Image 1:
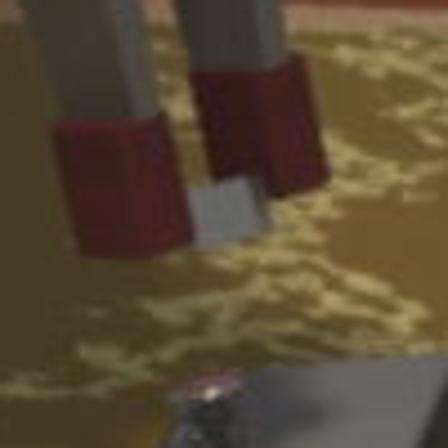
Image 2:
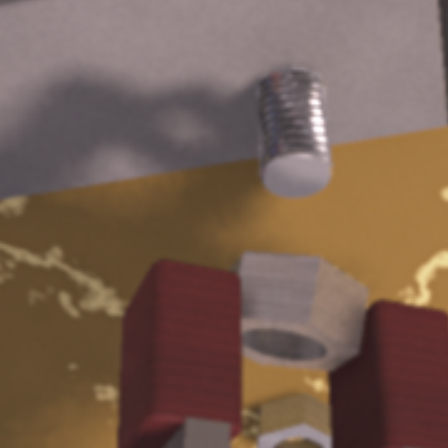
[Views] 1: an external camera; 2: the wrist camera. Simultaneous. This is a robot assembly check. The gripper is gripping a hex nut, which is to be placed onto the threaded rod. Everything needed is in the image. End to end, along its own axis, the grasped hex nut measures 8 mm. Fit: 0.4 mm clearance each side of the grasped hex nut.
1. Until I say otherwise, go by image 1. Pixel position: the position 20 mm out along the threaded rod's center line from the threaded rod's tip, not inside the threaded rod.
(178, 251)
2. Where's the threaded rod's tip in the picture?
(206, 384)
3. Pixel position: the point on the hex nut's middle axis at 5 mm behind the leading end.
(206, 213)
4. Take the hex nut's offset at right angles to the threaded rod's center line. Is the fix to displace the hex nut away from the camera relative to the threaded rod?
Yes
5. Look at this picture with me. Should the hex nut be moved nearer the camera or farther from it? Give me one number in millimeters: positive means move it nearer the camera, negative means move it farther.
-1.1 mm
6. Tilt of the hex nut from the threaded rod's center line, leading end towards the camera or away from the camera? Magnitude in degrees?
15° towards
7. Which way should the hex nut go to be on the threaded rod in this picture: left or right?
left
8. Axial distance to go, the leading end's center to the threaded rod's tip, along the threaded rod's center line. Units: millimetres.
19.8 mm
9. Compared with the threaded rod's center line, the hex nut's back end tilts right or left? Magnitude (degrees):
3° left
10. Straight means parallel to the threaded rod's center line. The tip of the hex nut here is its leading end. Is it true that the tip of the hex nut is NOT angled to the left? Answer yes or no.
yes
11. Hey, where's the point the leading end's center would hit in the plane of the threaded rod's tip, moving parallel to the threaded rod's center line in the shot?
(243, 379)
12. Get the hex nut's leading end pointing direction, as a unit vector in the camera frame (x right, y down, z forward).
[0.24, 0.96, -0.12]
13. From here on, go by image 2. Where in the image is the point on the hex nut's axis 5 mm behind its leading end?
(288, 318)
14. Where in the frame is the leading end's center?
(294, 281)
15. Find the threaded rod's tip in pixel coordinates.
(296, 177)
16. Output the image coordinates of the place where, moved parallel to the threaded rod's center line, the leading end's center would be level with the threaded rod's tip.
(287, 153)
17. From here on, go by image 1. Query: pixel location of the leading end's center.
(215, 247)
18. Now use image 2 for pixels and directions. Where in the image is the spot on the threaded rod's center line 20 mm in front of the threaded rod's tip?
(304, 303)
